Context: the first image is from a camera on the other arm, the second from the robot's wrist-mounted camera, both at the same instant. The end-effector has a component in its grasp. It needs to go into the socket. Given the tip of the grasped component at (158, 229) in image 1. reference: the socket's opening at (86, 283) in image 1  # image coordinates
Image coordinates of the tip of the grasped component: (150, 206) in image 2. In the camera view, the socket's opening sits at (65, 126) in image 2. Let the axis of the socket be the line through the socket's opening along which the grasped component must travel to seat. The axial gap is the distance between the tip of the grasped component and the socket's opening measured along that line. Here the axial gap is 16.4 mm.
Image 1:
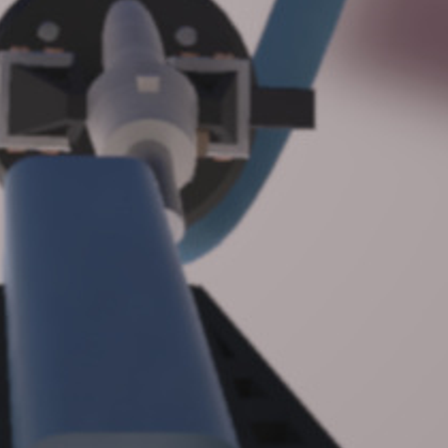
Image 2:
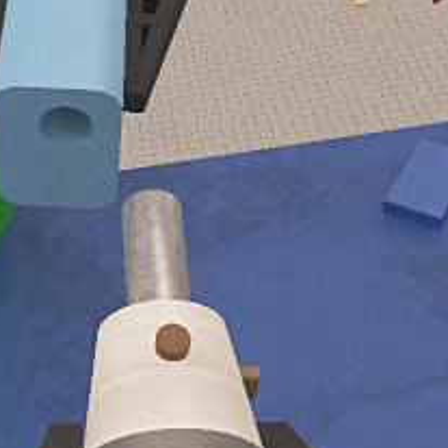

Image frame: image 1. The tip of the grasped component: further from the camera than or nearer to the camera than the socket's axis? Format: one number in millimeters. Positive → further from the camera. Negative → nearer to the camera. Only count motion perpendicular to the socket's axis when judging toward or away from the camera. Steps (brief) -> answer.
Tip at (158, 229), socket at (86, 283)
Gap along the axis ≈ 16.4 mm
Pushed straight in, it lands at (179, 301)
Its miss has a component of 35.8 px further from the camera
Scale that way ≈ 6.25 px/mm
Offset = 35.8 / 6.25 = 5.7 mm
Answer: 5.7

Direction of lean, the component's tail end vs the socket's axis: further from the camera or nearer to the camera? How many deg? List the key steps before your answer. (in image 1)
Tip at (158, 229)
50 mm back along its center line: (135, 72)
If it were straight, that would be at (114, 79)
The difference has a component of 2.7 px nearer to the camera
At about 4.63 px/mm, that's 2.7 / 4.63 = 0.6 mm
Its tail end leans asin(0.6 / 50) = 1° that way, so its tip points further from the camera
Answer: 1 degree nearer

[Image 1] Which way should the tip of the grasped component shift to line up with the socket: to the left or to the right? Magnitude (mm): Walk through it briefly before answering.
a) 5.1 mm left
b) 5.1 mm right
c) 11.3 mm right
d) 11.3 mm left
Tip at (158, 229), socket at (86, 283)
Gap along the axis ≈ 16.4 mm
Pushed straight in, it lands at (179, 301)
Its miss has a component of 86.6 px to the right
Scale that way ≈ 7.66 px/mm
Offset = 86.6 / 7.66 = 11.3 mm
Answer: d
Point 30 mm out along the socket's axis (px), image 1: (67, 164)
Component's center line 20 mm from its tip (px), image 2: (162, 342)
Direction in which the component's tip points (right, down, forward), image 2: [0.00, -0.75, 0.66]
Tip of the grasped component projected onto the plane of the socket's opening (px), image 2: (151, 116)

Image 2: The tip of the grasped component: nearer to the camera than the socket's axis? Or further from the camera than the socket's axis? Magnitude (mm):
2.9 mm nearer

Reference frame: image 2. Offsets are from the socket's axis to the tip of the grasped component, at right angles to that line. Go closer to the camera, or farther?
Farther.
